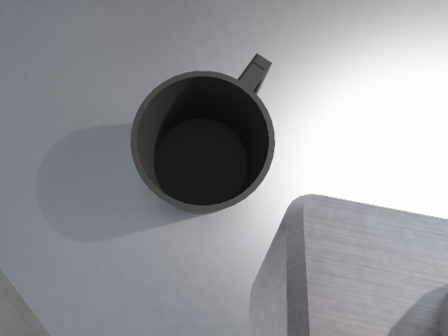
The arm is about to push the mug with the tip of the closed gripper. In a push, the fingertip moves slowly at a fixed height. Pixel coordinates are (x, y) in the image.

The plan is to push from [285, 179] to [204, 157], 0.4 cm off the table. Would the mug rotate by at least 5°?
No.
